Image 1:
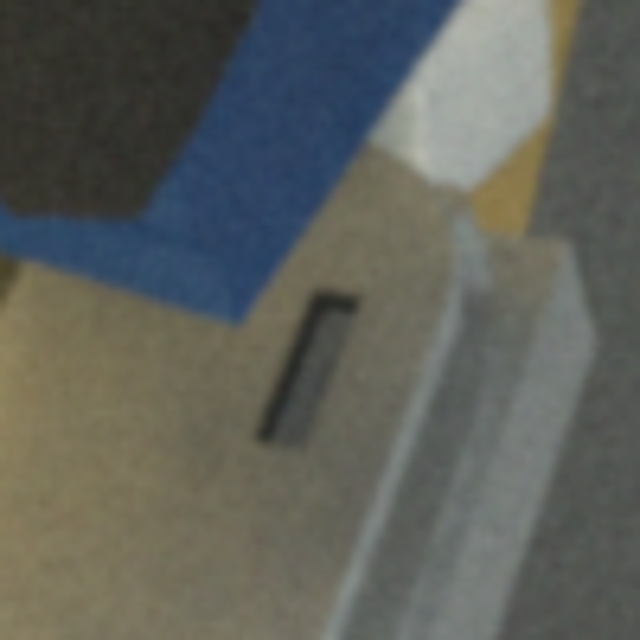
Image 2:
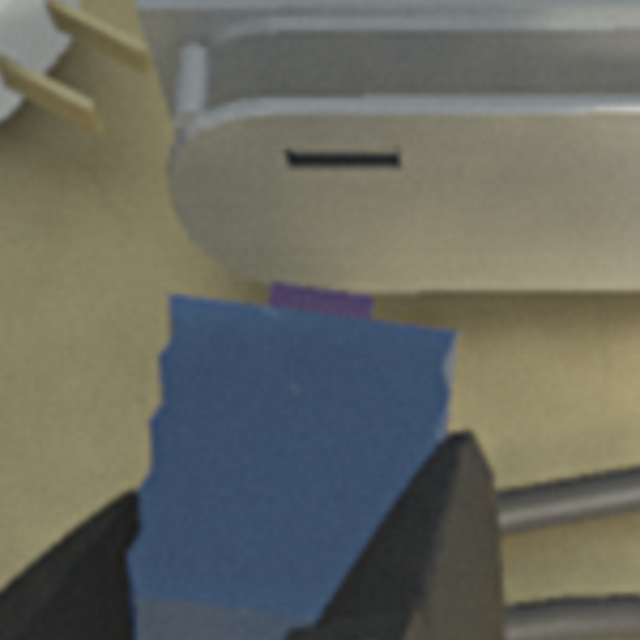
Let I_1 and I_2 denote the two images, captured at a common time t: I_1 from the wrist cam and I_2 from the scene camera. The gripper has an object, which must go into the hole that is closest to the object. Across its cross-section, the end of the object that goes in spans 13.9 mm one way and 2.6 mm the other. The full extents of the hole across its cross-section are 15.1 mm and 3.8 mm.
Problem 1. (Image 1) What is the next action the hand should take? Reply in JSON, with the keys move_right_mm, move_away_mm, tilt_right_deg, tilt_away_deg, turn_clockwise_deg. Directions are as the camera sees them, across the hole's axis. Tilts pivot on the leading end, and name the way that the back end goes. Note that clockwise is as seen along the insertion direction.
{"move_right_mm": -1.7, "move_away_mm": 0.1, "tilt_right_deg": -2, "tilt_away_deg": -2, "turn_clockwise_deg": -10}
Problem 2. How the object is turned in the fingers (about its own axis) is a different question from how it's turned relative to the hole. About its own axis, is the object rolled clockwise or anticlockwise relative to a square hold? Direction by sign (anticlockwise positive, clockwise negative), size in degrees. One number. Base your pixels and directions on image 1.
-31
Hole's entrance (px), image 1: [308, 367]
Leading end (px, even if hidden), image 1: [246, 194]
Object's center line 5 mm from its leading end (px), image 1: [227, 151]
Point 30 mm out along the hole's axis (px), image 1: [197, 147]
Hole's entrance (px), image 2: [343, 158]
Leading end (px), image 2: [322, 292]
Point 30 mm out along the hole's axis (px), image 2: [328, 340]
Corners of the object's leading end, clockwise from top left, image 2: [274, 281], [371, 294], [370, 304], [274, 291]
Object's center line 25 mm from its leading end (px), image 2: [302, 449]
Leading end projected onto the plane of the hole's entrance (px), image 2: [334, 152]
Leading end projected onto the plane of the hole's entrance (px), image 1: [326, 360]
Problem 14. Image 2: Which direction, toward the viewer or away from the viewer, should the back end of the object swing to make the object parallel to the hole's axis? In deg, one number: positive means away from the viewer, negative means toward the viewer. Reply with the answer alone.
0
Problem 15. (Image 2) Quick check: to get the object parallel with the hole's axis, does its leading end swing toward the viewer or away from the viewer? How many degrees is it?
0°
